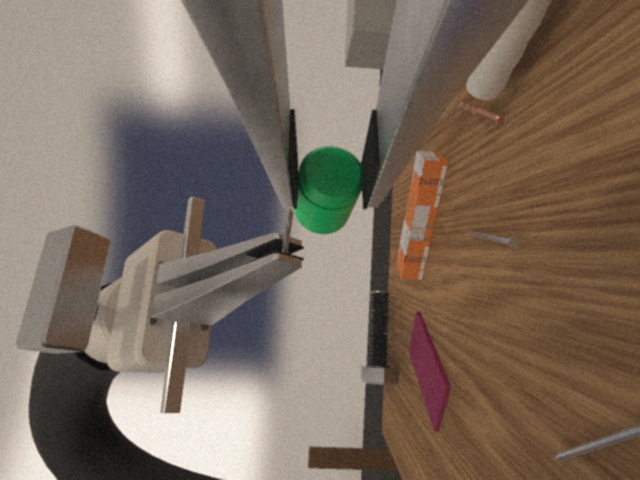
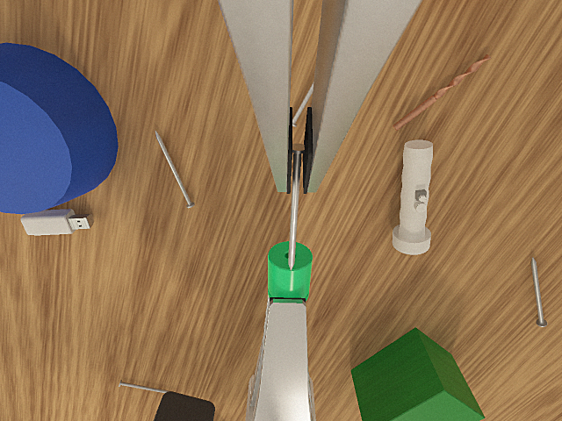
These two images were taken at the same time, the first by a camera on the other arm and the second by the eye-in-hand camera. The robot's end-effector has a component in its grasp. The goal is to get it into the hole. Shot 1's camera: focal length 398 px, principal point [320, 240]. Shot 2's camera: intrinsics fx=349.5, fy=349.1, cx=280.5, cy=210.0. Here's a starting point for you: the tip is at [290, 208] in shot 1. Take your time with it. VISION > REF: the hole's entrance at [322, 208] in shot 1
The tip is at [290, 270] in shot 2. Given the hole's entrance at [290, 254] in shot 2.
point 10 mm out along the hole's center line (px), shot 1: [318, 220]
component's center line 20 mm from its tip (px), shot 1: [287, 230]
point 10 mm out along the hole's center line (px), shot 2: [291, 235]
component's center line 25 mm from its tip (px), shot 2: [293, 217]
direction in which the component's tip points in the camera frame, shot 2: [-0.03, 0.83, 0.55]
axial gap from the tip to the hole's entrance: 1.1 mm
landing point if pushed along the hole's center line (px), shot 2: [290, 272]
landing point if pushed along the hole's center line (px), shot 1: [290, 206]
